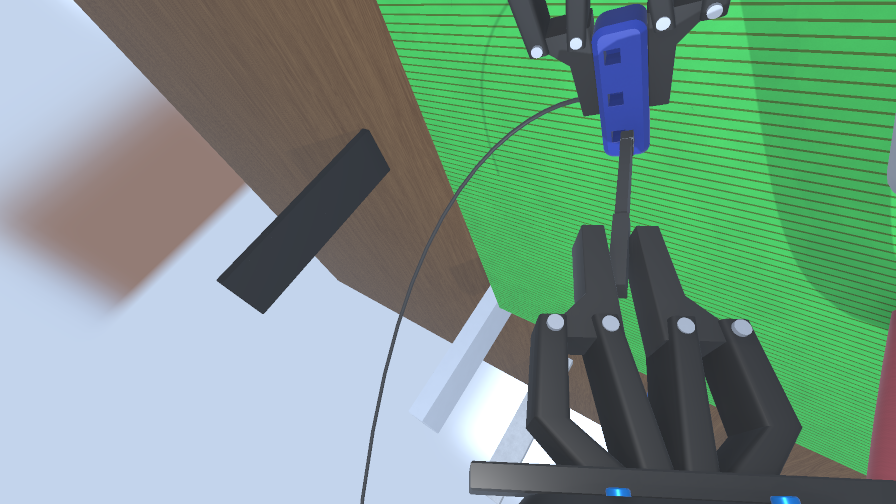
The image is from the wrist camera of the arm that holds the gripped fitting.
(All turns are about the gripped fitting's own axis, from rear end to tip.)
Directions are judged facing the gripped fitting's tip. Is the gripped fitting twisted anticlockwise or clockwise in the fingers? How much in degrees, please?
clockwise, 21°
